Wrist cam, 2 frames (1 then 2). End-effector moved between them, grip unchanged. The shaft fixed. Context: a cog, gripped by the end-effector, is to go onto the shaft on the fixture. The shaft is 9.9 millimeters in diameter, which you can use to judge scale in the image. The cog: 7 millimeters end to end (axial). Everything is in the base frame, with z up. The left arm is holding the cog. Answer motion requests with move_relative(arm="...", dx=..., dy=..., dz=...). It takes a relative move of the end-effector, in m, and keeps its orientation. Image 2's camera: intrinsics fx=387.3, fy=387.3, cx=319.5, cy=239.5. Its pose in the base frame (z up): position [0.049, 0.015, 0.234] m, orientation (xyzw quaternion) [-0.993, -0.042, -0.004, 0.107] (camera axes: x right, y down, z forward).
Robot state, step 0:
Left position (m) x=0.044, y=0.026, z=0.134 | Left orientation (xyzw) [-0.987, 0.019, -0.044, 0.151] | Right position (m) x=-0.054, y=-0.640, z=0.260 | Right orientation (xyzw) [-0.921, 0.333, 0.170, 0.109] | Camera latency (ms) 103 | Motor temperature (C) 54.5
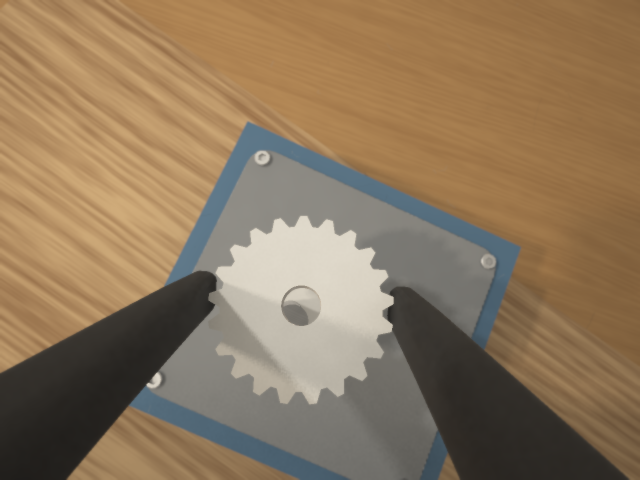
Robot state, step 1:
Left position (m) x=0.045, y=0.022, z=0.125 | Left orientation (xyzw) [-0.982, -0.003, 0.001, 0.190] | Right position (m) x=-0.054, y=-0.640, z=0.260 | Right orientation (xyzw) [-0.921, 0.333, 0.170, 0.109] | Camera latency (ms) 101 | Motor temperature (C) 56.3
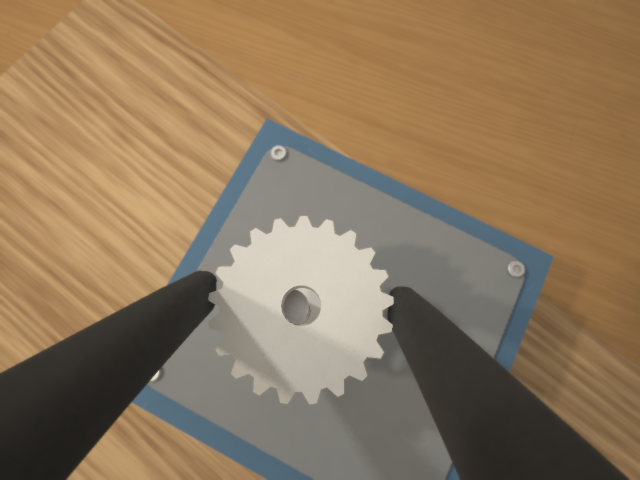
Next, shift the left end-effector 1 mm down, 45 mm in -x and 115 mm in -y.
move_relative(arm="left", dx=-0.045, dy=-0.115, dz=-0.001)
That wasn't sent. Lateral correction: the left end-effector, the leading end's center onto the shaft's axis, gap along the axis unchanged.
move_relative(arm="left", dx=-0.003, dy=0.000, dz=0.000)
